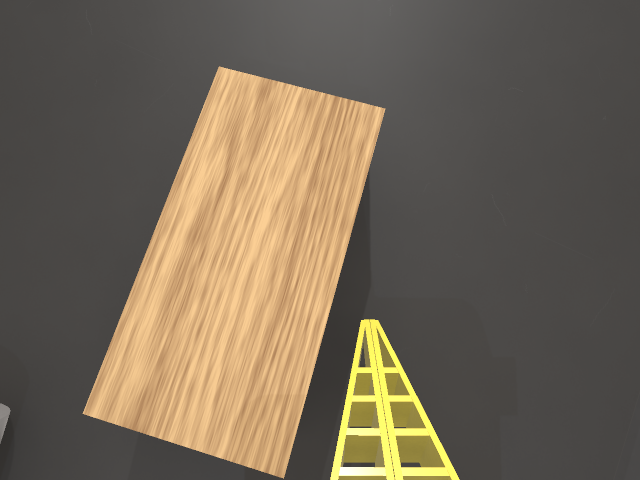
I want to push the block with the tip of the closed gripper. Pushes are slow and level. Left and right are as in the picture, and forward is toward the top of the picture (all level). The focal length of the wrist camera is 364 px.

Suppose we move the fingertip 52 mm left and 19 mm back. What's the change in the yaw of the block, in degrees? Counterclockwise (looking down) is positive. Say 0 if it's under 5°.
-24

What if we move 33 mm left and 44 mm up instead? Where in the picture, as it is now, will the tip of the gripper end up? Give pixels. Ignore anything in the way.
(267, 331)

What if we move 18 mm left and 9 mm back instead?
(321, 352)

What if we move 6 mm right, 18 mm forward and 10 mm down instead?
(377, 284)

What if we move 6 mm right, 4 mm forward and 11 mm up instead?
(388, 316)

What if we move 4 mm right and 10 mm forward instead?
(377, 301)
